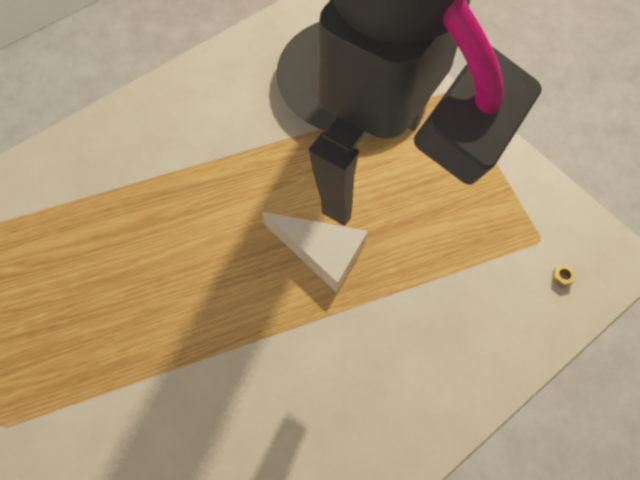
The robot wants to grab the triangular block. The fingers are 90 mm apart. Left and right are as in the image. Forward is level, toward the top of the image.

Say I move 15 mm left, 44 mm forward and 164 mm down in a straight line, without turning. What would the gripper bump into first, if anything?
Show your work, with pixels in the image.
Path of the gripper's tip: (372, 166) to (341, 223)
Height above the table: 195 mm to 31 mm
Nothing is in the way.
Answer: Nothing
